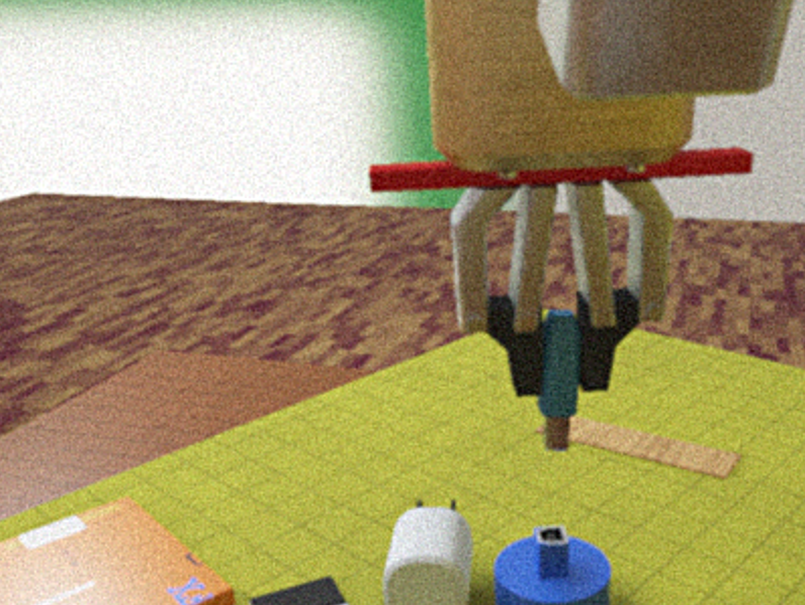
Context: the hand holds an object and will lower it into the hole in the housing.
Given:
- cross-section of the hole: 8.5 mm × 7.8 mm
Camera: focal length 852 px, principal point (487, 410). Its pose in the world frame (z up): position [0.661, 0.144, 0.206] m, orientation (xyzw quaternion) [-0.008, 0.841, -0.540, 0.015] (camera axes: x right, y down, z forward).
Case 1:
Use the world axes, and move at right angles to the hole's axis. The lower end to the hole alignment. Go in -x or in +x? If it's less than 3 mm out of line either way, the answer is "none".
none

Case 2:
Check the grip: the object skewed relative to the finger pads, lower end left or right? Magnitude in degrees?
Left, 3 degrees

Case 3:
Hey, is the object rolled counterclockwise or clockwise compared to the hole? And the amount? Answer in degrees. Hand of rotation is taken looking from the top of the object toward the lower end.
Unclear from this view: somewhere between 14 degrees clockwise and 23 degrees counterclockwise. I'd look again from closer, or from another side.

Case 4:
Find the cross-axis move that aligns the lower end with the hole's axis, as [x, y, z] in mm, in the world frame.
[0.7, 0.1, 0.0]

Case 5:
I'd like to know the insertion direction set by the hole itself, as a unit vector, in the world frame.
[0.00, 0.00, -1.00]

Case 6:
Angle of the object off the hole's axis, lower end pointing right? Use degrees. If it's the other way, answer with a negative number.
-2

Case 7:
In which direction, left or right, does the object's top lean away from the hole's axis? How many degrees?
Right, 2 degrees
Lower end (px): (555, 446)
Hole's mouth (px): (551, 534)
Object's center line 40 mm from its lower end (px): (560, 323)
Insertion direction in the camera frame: [0.02, 0.91, 0.42]
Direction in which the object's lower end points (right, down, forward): [-0.02, 0.94, 0.33]
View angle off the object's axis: 69 degrees
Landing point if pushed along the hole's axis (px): (553, 534)
